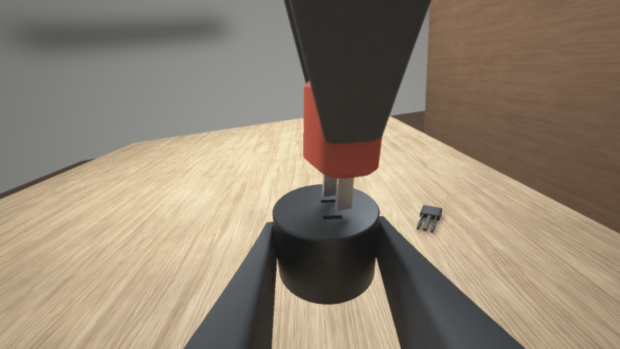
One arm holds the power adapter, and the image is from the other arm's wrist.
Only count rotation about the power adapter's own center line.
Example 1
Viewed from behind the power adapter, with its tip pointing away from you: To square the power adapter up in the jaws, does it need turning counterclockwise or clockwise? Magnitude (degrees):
17 degrees clockwise
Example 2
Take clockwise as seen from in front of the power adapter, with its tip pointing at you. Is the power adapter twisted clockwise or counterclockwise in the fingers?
clockwise
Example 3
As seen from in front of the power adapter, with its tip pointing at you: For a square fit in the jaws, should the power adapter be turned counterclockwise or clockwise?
counterclockwise
